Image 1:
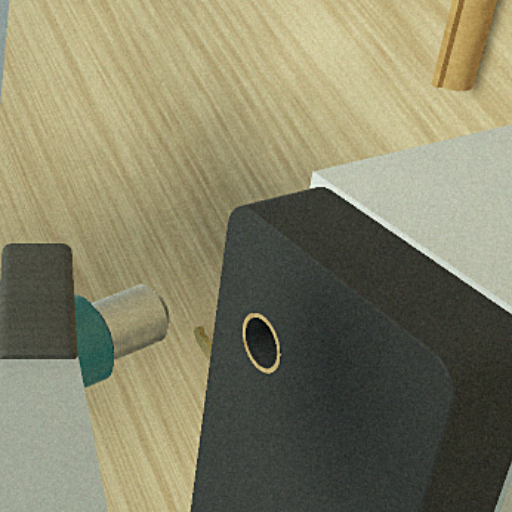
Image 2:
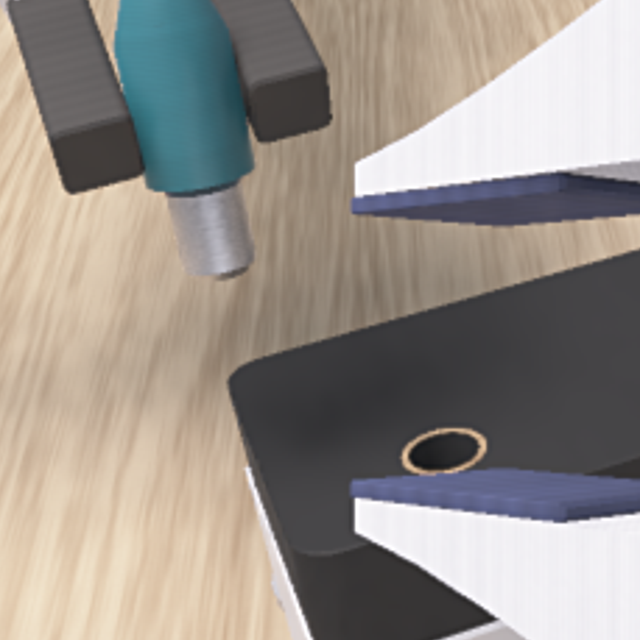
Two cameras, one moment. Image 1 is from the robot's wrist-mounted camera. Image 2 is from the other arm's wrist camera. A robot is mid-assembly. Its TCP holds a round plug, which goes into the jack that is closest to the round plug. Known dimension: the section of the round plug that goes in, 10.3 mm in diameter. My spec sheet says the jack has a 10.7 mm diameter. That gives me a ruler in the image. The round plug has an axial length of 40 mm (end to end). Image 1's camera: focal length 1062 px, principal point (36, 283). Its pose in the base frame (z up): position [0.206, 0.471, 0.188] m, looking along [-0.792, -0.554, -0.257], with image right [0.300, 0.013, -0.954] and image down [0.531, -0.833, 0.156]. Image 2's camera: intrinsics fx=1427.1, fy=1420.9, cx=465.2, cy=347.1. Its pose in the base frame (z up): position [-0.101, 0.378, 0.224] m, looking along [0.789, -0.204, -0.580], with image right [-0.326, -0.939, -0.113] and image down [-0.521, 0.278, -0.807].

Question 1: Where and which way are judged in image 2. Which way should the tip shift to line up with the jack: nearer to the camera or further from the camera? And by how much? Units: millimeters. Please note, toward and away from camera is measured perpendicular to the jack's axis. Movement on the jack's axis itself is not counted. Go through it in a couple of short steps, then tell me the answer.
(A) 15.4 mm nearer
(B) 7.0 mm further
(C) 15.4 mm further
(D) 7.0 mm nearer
Image 2: tip at (222, 272), jack at (444, 451)
Image 1: tip at (156, 309), jack at (261, 343)
Let g be the gap along the axis, d the offset away from image 2's camera, and s the offset to the right in image 2
s ≈ -24.8 mm
In image 2 it looks 30.1 mm out along the axis: 0.85 g + 0.52 d + 0.04 s = 30.1
In image 1 it looks 15.0 mm out along the axis: 0.85 g - 0.33 d + 0.41 s = 15.0
Solving: g = 32.3 mm, d = 7.0 mm
Final answer: D

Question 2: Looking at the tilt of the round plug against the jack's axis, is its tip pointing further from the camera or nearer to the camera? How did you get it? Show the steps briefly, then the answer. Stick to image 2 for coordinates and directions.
If it were straight, the round plug would be seen about 67° from end-on
It's seen about 73° from end-on
Its back end leans 73 - 67 = 6° further from the camera, so its tip points nearer to the camera
Final answer: Nearer

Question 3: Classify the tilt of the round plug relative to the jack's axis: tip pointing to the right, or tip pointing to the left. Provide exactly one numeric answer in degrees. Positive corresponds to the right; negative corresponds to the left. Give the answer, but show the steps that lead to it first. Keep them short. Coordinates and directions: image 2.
Tip at (222, 272)
30 mm back along its center line: (175, 57)
If it were straight, that would be at (166, 63)
The difference has a component of 8.2 px to the right
At about 7.83 px/mm, that's 8.2 / 7.83 = 1.0 mm
Its back end leans asin(1.0 / 30) = 2° that way, so its tip points to the left
Final answer: -2
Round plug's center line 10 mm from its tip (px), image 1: (108, 329)
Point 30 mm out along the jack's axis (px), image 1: (131, 382)
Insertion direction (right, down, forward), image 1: [0.90, -0.23, 0.37]
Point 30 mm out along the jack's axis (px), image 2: (407, 267)
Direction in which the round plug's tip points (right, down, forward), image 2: [0.14, 0.92, 0.37]
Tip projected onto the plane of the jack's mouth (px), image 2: (273, 467)
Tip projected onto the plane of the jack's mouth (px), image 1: (309, 267)

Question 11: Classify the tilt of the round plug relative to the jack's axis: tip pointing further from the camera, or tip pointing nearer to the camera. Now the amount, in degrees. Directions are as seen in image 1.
Further, 2°

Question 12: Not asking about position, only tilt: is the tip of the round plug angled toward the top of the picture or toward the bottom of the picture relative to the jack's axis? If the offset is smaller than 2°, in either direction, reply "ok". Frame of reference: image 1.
Up

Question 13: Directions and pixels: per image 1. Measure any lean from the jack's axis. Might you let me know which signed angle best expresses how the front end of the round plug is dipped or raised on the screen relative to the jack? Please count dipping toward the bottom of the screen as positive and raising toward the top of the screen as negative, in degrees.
-6°
